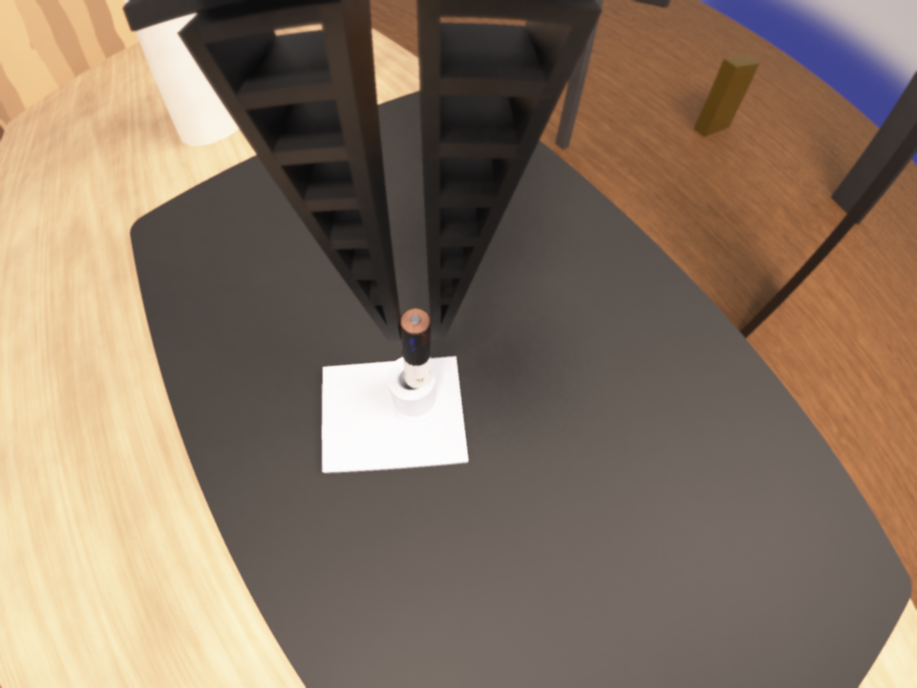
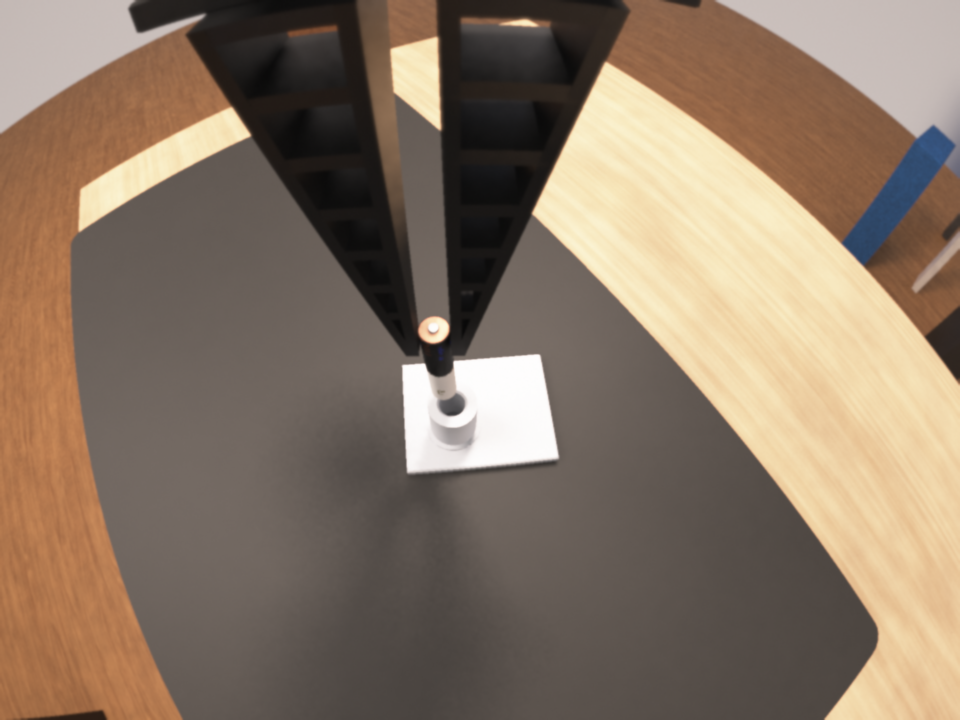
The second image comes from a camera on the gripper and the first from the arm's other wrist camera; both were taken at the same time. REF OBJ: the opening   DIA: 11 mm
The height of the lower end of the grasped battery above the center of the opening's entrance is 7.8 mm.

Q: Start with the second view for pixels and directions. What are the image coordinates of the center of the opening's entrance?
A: [452, 403]
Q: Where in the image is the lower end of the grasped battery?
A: [443, 388]
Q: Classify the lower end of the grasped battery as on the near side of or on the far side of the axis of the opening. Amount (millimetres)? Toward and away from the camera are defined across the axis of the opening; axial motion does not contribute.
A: far side, 3.4 mm
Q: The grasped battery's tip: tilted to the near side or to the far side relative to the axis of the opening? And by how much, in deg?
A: far side, 1°
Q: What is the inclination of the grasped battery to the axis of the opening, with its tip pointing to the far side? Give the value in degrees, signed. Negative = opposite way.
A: 1
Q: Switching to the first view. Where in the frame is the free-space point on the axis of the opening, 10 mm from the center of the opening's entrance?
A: [409, 367]
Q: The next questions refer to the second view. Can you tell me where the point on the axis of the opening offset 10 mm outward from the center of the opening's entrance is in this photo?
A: [451, 393]
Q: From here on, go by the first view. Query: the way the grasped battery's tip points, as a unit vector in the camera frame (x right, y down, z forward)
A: [-0.06, 0.48, 0.87]
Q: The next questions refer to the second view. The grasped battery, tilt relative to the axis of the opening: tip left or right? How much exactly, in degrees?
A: right, 2°
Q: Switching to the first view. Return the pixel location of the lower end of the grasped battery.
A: [417, 376]
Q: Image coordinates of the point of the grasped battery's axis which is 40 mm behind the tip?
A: [415, 327]
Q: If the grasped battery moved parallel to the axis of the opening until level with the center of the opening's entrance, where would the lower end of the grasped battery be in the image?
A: [418, 384]
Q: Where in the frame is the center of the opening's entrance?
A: [411, 377]
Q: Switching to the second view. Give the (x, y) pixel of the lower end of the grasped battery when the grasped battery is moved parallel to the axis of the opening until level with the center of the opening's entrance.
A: [444, 396]
